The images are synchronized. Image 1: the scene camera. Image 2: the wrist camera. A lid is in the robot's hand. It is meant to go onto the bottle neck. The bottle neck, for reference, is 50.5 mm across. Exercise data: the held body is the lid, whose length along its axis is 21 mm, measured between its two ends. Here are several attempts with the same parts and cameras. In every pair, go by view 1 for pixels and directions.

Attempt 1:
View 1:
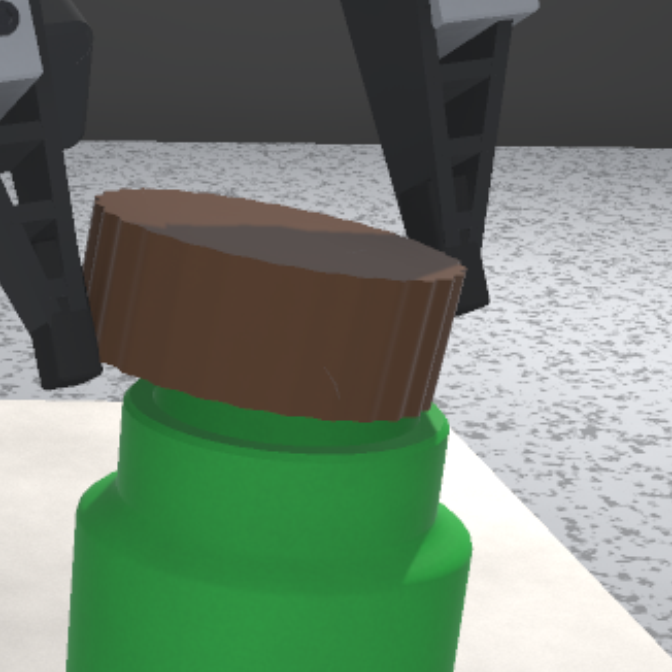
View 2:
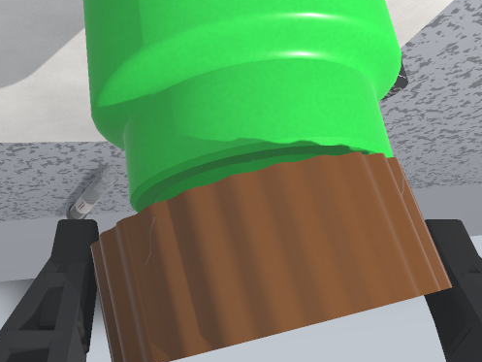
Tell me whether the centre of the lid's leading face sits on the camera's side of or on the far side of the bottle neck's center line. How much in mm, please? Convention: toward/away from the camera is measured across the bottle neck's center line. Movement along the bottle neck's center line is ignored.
2 mm to the far side

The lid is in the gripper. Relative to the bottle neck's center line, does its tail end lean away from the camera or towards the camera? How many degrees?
3° away

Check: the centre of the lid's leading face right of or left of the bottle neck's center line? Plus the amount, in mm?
6 mm left

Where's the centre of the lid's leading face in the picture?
(250, 364)

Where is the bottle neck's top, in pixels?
(285, 403)

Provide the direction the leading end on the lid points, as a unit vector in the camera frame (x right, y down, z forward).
[-0.17, 0.91, 0.37]

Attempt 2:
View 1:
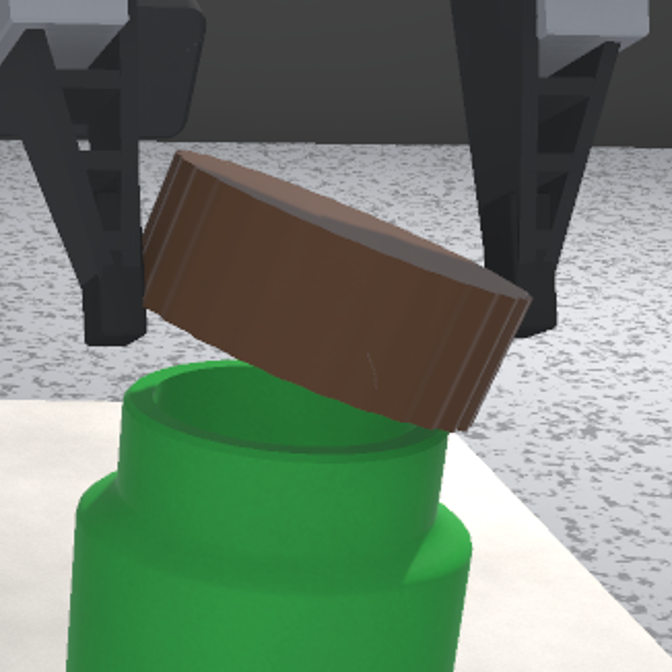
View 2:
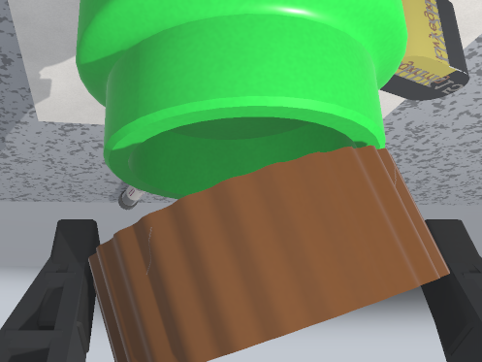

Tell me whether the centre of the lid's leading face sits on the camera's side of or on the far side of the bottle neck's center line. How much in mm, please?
3 mm to the camera's side

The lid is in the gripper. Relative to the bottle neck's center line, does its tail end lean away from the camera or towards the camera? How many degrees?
6° away

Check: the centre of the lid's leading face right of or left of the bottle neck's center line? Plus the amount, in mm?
1 mm right

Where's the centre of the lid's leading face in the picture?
(296, 351)

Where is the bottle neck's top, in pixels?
(285, 403)

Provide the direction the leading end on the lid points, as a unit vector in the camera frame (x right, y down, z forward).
[-0.36, 0.87, 0.33]

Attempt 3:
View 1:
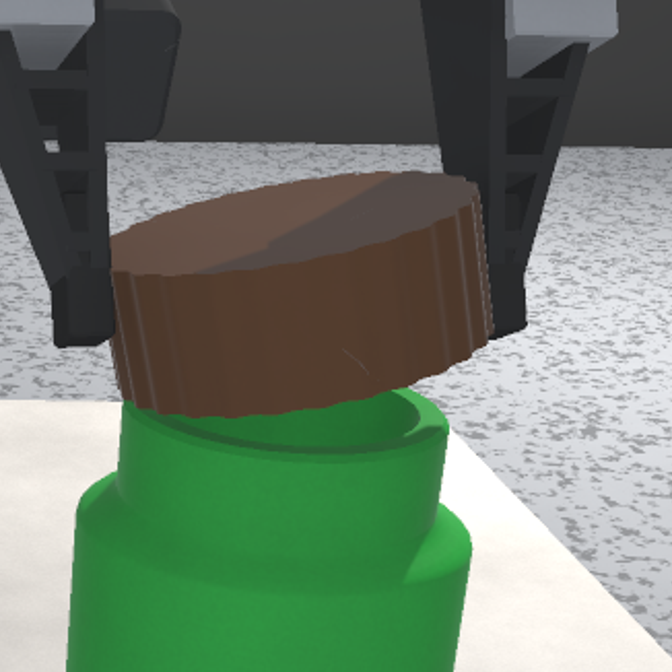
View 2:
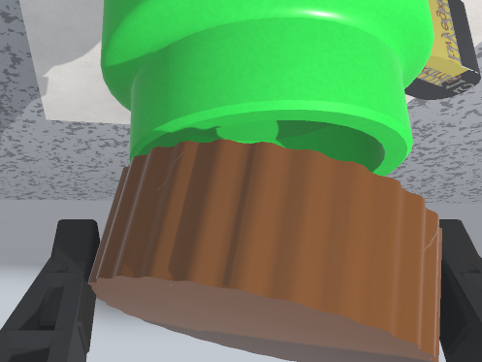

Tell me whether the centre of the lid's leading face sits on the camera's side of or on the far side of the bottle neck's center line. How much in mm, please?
2 mm to the camera's side

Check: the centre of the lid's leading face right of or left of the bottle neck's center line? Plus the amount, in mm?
2 mm right

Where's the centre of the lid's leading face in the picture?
(302, 354)

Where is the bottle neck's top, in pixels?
(285, 403)

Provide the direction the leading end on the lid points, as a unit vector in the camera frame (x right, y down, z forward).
[0.20, 0.90, 0.38]
